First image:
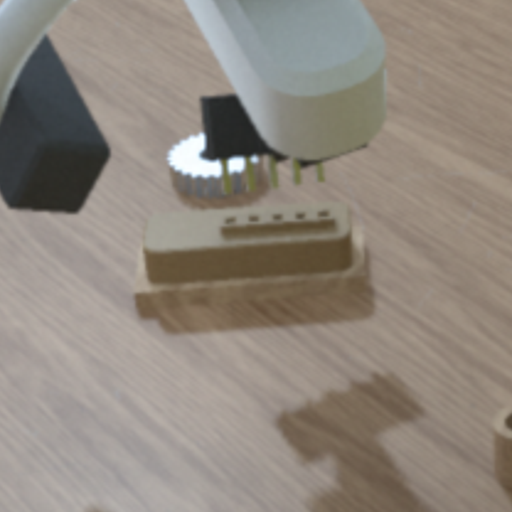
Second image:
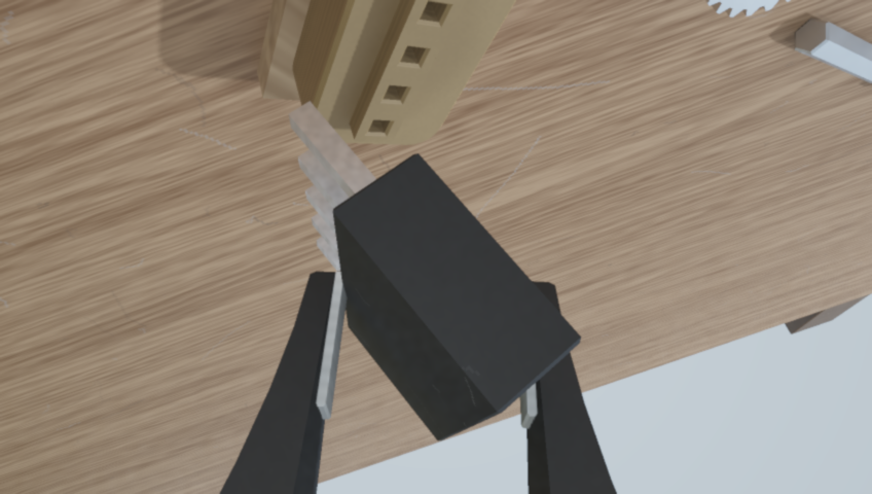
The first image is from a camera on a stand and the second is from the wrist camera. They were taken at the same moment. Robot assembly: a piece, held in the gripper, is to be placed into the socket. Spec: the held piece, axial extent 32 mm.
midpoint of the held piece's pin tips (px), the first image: (274, 187)
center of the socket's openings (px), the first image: (277, 217)
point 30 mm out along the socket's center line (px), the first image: (270, 141)
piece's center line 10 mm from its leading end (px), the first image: (271, 157)
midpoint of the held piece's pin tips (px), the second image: (314, 189)
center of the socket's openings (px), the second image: (413, 57)
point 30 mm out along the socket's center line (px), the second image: (477, 225)
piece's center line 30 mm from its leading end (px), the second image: (478, 389)
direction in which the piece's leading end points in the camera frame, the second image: [-0.64, -0.74, 0.21]
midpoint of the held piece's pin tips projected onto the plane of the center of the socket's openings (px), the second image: (279, 48)
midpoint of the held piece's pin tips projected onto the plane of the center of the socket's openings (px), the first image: (280, 247)
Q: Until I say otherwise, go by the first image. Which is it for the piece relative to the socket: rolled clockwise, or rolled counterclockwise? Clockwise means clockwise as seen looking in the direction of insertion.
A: counterclockwise
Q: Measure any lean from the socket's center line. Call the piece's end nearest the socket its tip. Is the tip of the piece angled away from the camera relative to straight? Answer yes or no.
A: no
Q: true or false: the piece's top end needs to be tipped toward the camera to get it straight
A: true
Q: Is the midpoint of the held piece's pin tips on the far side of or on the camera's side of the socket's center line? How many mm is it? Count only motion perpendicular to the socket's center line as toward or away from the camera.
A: camera's side, 20 mm
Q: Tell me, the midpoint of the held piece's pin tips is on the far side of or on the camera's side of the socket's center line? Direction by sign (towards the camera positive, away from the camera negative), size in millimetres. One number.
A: 20
